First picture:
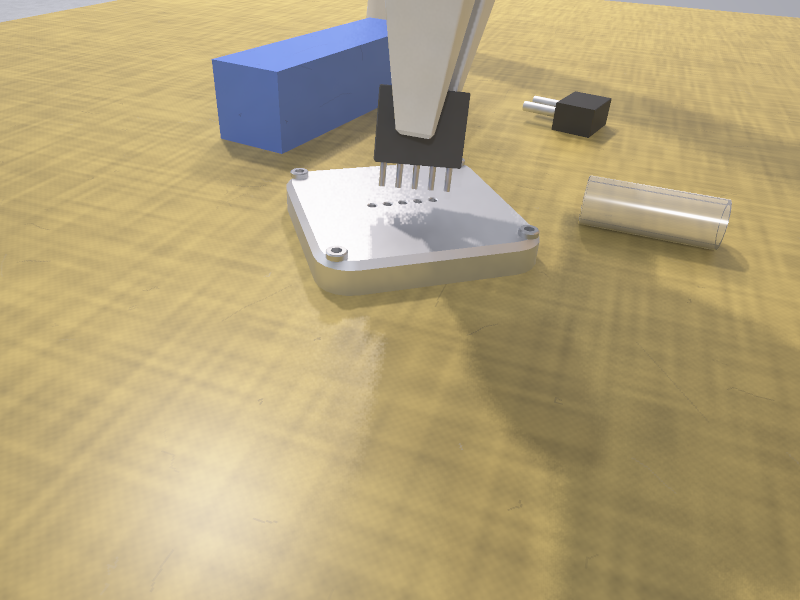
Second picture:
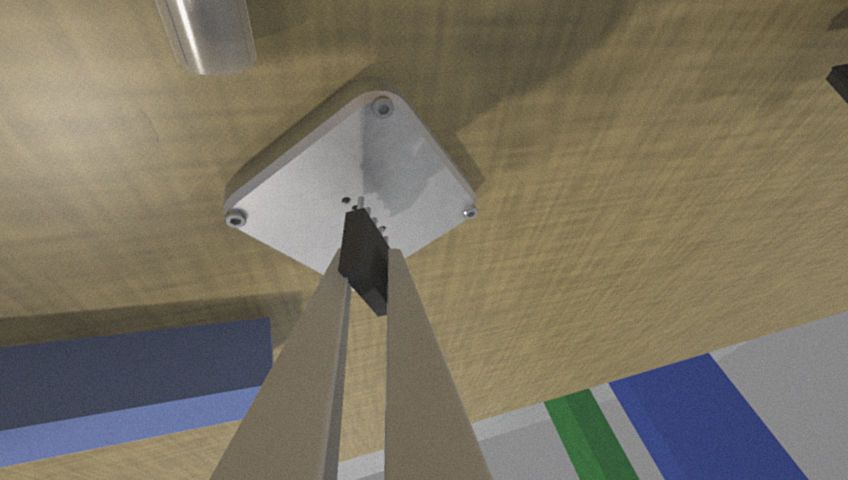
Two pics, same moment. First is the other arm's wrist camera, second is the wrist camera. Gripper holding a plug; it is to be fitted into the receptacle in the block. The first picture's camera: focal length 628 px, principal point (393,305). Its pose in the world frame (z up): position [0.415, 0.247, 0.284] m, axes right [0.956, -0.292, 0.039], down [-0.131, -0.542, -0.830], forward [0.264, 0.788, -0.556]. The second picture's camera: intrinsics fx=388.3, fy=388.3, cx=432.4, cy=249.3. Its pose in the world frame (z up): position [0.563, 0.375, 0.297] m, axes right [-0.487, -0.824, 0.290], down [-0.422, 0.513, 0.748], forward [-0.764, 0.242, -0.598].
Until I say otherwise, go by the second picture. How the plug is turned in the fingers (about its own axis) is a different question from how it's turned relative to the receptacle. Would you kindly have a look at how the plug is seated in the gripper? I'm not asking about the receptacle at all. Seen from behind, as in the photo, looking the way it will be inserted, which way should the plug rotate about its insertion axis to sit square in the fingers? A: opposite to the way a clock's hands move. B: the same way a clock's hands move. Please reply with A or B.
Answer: B
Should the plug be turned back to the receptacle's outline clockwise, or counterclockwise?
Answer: counterclockwise
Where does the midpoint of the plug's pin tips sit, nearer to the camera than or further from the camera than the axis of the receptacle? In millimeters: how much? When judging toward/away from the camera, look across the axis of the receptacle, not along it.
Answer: Nearer, 4 mm
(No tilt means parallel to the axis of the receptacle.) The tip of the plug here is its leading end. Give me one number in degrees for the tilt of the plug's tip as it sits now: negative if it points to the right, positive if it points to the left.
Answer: -14°
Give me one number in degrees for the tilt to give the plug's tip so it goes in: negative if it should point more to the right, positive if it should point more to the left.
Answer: +14°
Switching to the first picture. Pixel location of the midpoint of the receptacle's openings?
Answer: (403,202)
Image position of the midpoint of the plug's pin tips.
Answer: (414,188)
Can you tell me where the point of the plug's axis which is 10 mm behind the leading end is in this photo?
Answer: (417,155)
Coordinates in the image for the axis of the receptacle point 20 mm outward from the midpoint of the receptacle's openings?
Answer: (406,141)
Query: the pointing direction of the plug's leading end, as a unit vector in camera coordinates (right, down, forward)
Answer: [-0.09, 0.94, 0.34]
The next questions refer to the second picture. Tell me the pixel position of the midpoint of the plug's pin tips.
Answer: (374,219)
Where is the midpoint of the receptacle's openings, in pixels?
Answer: (365,215)
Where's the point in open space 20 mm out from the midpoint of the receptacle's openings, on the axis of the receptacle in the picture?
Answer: (377,259)
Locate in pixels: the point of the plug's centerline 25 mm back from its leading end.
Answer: (370,281)
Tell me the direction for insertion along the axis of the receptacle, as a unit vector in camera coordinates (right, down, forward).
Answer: [-0.29, -0.75, 0.60]
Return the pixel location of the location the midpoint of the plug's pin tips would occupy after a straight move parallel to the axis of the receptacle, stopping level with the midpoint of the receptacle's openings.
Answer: (370,206)
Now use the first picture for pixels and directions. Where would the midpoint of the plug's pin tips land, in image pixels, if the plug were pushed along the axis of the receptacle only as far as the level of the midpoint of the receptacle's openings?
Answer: (413,207)
